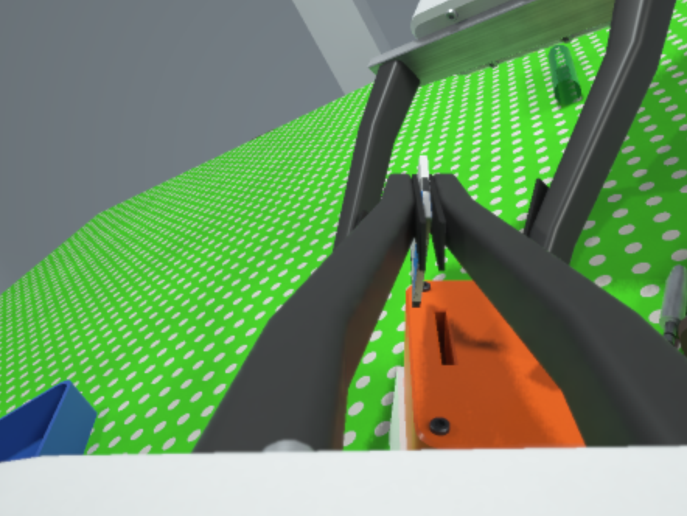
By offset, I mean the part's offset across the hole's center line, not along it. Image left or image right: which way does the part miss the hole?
Image left
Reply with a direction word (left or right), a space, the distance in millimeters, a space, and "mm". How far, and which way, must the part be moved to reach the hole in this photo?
right 9 mm
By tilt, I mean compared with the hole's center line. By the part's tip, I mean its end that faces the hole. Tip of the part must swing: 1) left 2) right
2
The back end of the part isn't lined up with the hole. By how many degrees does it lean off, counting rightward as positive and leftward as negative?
+4°
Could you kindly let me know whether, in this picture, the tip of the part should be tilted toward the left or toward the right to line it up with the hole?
The tip should be tilted toward the right.
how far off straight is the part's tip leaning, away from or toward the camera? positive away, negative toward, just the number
+18°
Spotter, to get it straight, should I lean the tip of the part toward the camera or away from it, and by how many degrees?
Toward the camera, 18°
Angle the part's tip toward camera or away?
toward
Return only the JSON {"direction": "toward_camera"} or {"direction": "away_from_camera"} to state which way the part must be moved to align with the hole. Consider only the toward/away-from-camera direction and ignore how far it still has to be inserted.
{"direction": "toward_camera"}
